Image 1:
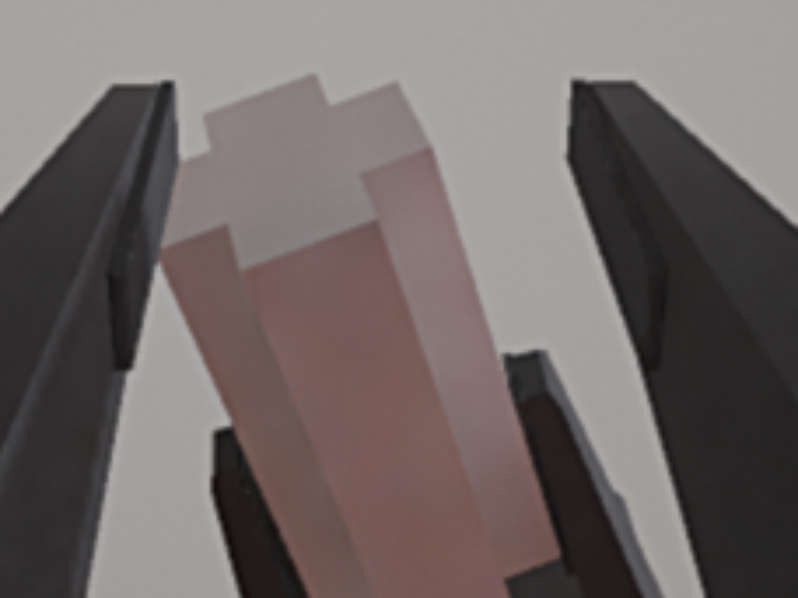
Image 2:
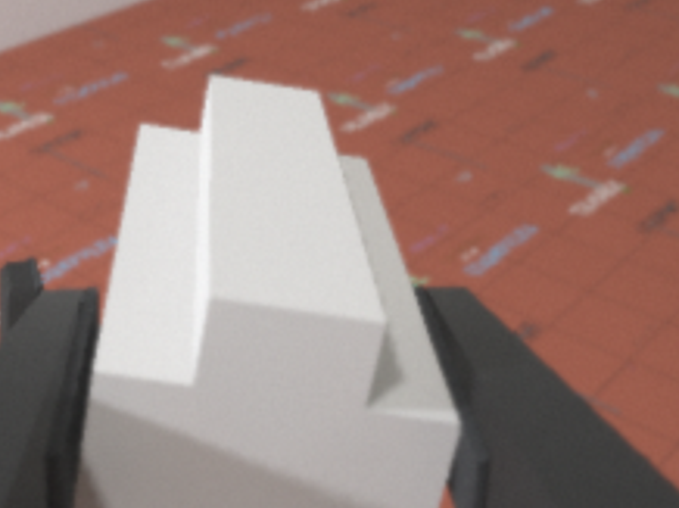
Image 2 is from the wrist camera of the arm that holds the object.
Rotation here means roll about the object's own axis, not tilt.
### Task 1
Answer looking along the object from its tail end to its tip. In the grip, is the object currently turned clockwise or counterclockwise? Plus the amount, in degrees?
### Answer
clockwise, 9.7 deg
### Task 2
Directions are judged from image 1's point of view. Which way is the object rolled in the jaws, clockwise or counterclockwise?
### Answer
counterclockwise
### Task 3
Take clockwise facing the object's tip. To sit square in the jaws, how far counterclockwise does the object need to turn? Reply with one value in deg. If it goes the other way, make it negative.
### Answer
-9.7
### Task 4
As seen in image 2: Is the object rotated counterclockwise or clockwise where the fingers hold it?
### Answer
clockwise
